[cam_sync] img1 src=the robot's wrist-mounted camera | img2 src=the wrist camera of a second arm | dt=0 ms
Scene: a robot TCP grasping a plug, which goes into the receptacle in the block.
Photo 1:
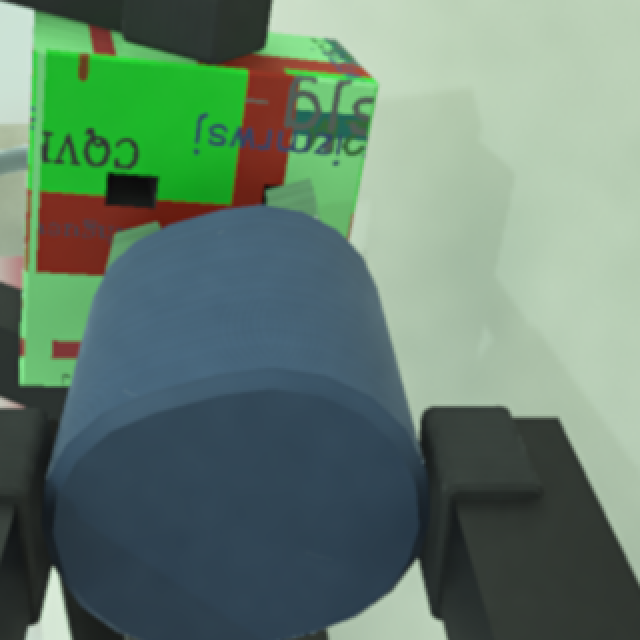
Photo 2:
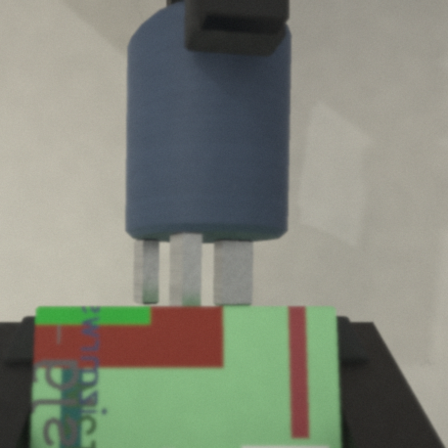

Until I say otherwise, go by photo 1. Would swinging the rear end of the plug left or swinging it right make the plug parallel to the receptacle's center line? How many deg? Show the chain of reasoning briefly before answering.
Leading end at (236, 277)
50 mm back along its center line: (236, 480)
If it were straight, that would be at (310, 478)
The difference has a component of 70.1 px left
At about 9.62 px/mm, that's 70.1 / 9.62 = 7.3 mm
Its rear end leans asin(7.3 / 50) = 8° that way, so its leading end points right
Final answer: right, 8 deg
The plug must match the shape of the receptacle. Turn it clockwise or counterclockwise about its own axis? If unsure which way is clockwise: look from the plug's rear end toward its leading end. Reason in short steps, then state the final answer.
Across its leading end, its midline runs from (142, 302) to (331, 250)
Matched to the receptacle, that would run from (137, 265) to (332, 288)
So it's rolled about 25° counterclockwise
Final answer: clockwise
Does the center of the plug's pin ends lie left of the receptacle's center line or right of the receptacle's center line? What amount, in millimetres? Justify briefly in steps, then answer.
Leading end at (236, 277), receptacle at (202, 258)
Gap along the axis ≈ 3.0 mm
Pushed straight in, it lands at (232, 268)
Its miss has a component of 25.5 px right
Scale that way ≈ 6.89 px/mm
Offset = 25.5 / 6.89 = 3.7 mm
Final answer: right, 3.7 mm
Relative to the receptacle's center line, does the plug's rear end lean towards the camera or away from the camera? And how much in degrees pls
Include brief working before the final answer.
If it were straight, the plug would be seen about 27° from end-on
It's seen about 25° from end-on
Its rear end leans 27 - 25 = 2° towards the camera, so its leading end points away from the camera
Final answer: towards, 2 deg
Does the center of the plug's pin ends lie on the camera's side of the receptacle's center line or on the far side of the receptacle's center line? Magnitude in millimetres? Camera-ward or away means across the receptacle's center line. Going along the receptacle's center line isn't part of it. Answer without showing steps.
far side, 3.1 mm
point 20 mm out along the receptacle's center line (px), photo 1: (222, 321)
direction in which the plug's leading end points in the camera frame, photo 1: [-0.04, -0.49, 0.87]
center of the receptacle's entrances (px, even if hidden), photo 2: (197, 317)
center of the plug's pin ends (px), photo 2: (203, 306)
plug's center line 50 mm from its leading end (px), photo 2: (206, 78)
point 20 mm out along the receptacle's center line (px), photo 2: (197, 226)
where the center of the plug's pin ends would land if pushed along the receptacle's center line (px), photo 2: (203, 319)
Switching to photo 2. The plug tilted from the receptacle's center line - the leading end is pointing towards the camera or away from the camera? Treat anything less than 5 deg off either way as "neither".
away
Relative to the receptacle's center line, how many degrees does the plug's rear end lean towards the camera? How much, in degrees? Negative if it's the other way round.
9
